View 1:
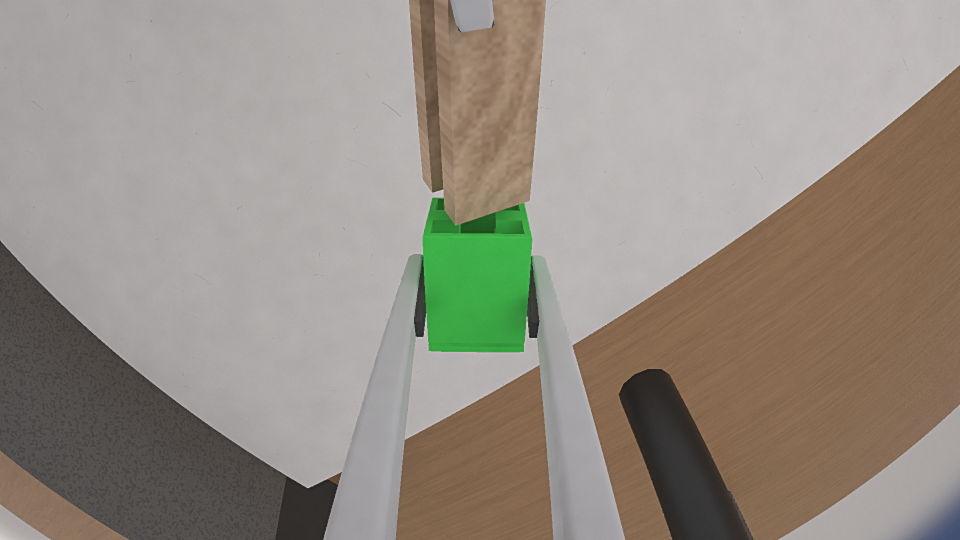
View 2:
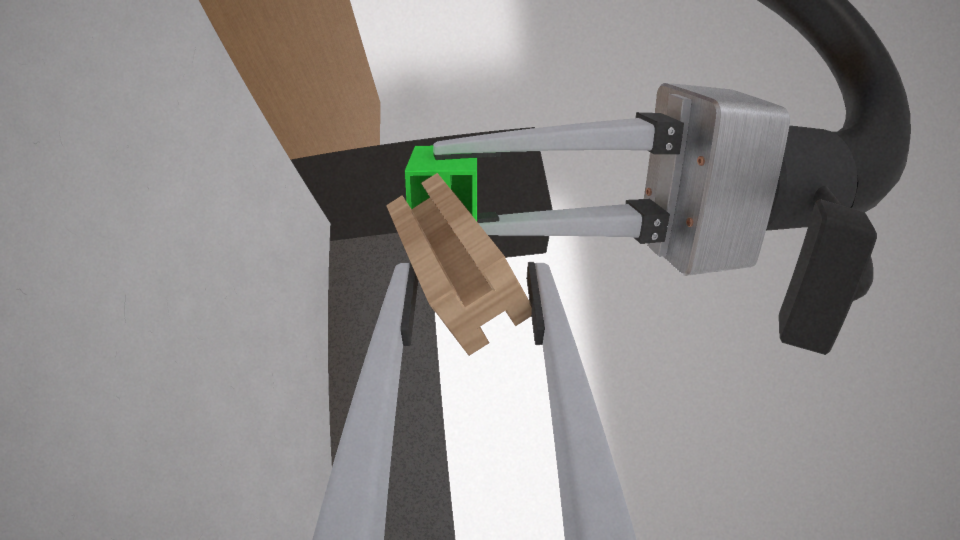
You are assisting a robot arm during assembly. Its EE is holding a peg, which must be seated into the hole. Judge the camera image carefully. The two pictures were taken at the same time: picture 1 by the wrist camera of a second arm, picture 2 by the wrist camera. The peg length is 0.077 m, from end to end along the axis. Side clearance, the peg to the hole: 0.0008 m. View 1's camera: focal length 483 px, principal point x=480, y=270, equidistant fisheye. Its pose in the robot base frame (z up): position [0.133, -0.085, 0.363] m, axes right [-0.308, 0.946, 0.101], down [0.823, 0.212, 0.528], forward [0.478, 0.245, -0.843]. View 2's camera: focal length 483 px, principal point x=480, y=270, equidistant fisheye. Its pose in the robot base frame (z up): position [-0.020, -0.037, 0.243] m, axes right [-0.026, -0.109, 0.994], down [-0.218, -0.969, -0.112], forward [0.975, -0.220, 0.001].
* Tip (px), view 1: x=474, y=190
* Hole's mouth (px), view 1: x=477, y=215
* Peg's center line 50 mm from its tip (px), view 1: x=474, y=39
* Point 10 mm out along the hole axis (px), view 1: x=477, y=184
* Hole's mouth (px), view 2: x=441, y=204
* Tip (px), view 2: x=426, y=211
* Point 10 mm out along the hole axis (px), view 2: x=440, y=213
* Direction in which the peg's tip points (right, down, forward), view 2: [-0.32, -0.48, 0.82]
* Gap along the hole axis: 5.5 mm
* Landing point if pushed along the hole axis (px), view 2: x=427, y=206
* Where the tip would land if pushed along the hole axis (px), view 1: x=474, y=207
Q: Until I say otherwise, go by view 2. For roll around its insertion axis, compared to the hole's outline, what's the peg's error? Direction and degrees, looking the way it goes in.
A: Counterclockwise 27°
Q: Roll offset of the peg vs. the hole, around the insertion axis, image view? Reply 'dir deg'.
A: ccw 27
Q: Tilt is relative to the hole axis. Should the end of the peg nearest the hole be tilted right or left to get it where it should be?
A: right
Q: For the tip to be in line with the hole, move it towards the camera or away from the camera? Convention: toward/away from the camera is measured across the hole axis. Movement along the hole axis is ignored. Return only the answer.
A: Towards
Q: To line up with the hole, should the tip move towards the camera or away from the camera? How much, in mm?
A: Towards, 2.2 mm
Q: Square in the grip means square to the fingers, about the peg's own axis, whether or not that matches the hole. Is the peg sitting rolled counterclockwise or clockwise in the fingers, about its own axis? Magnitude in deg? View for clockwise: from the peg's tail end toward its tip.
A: Counterclockwise, 27°
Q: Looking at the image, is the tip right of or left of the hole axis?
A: Left
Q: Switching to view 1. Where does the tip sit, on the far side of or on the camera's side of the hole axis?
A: Far side
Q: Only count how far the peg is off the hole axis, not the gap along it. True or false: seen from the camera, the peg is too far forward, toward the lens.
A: False
